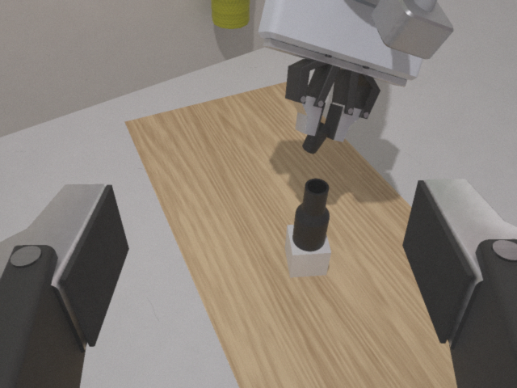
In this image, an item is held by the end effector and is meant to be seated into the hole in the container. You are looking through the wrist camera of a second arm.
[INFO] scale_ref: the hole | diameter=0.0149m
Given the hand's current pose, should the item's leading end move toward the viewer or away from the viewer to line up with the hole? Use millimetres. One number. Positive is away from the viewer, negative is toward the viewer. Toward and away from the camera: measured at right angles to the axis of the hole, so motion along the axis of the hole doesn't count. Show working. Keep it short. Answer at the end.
Bottom at (309, 148), hole at (317, 186)
Gap along the axis ≈ 4.5 mm
Pushed straight in, it lands at (308, 152)
Its miss has a component of 32.6 px away from the viewer
Scale that way ≈ 0.84 px/mm
Offset = 32.6 / 0.84 = 38.8 mm
So: -38.8
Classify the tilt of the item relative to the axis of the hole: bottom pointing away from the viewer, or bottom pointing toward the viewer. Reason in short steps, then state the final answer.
Bottom at (309, 148)
20 mm back along its center line: (320, 129)
If it were straight, that would be at (311, 129)
The difference has a component of 1.8 px away from the viewer
At about 0.76 px/mm, that's 1.8 / 0.76 = 2.4 mm
Its top leans asin(2.4 / 20) = 7° that way, so its bottom points toward the viewer
So: Toward
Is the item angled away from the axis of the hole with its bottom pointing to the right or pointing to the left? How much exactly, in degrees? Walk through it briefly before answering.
Bottom at (309, 148)
20 mm back along its center line: (320, 129)
If it were straight, that would be at (311, 129)
The difference has a component of 8.7 px to the right
At about 1.26 px/mm, that's 8.7 / 1.26 = 6.9 mm
Its top leans asin(6.9 / 20) = 20° that way, so its bottom points to the left
So: Left, 20 degrees
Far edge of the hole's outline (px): (317, 180)
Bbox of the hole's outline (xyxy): [307, 180, 326, 193]
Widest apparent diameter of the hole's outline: 19 px
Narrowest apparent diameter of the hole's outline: 13 px
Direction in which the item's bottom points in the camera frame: [-0.37, 0.68, 0.63]
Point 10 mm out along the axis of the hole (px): (318, 177)
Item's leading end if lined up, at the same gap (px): (317, 182)
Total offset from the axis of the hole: 40.3 mm
